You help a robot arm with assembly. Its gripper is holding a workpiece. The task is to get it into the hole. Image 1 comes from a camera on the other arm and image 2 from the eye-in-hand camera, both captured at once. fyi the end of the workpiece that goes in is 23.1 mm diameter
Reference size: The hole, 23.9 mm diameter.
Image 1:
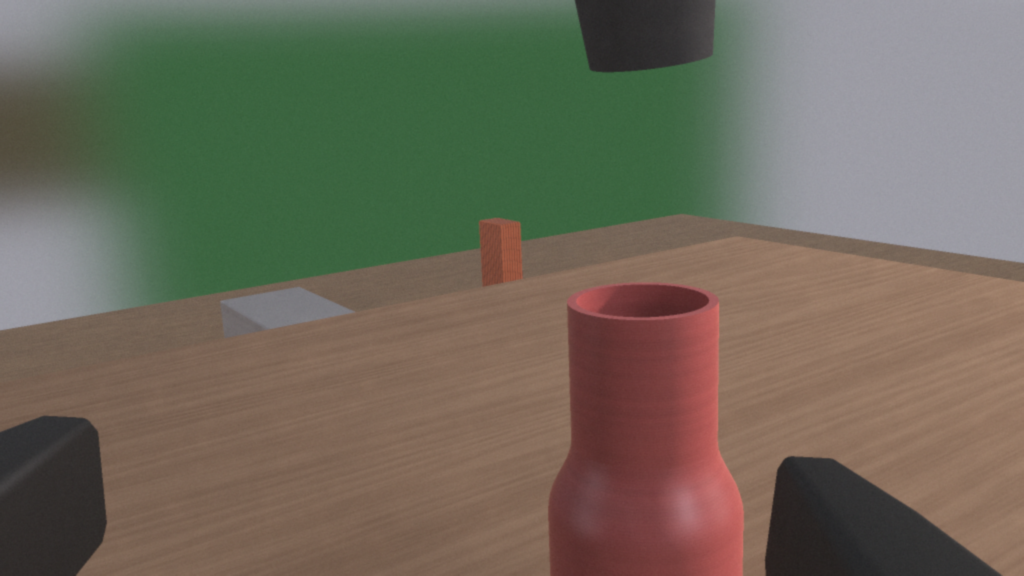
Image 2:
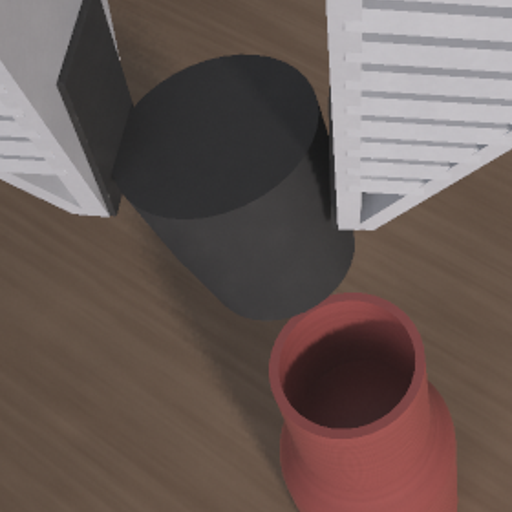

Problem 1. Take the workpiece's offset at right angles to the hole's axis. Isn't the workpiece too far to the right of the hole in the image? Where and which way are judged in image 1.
Yes
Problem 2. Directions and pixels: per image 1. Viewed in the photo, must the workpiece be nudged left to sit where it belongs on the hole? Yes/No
Yes
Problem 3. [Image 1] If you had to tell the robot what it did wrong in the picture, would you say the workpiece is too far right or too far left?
I'd say it's too far right.
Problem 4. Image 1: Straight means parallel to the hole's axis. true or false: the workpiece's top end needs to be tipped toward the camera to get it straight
false
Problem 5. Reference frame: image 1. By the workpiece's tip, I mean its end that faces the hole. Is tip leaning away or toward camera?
away
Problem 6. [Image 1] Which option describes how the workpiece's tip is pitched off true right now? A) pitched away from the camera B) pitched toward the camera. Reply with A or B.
A
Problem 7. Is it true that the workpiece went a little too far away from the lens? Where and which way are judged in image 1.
No
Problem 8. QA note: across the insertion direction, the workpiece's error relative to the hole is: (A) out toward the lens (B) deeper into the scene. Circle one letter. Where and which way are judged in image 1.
A
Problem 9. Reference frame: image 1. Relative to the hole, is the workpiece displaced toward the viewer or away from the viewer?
Toward the viewer
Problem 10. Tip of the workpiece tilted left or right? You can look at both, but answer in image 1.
Right
